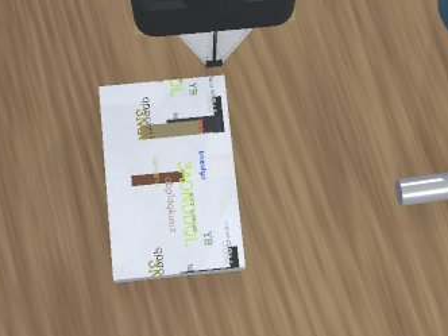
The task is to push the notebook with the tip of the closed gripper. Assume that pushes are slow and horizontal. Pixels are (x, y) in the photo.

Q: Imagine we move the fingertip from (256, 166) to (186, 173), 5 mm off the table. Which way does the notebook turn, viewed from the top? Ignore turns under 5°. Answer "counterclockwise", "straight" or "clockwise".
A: straight
